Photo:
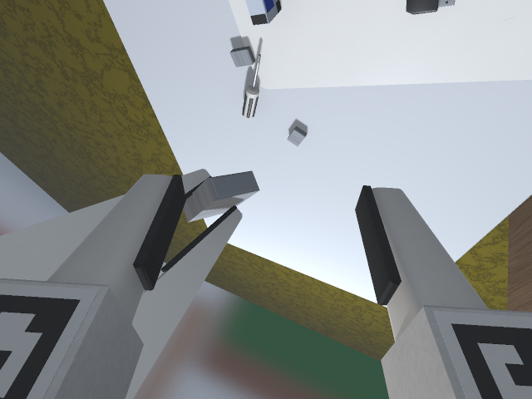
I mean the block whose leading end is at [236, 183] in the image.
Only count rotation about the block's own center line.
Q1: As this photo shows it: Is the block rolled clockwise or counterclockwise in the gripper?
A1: clockwise
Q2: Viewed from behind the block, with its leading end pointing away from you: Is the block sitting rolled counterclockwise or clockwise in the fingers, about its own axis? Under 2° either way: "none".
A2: counterclockwise
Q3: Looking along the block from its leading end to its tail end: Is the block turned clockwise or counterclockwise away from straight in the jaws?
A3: clockwise
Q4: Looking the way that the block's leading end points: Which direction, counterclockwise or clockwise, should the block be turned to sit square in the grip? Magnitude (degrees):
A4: 23° clockwise
